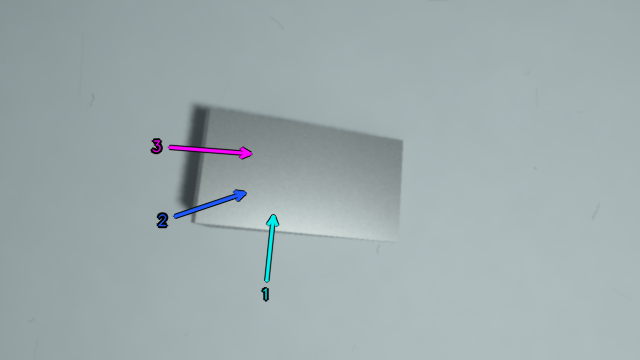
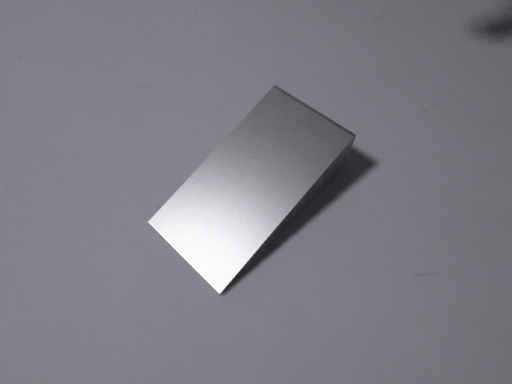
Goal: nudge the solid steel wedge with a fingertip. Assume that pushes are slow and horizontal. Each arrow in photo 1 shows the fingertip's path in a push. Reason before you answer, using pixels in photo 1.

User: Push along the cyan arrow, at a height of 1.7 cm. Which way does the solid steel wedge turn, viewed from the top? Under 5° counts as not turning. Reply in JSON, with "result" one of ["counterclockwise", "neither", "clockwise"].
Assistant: Center of mass: (279, 178)
Path: (266, 280) to (273, 216)
Looking along the push, its line passes 0.1 cm left of the center of mass.
That leaves almost no lever to turn it.
Answer: {"result": "neither"}
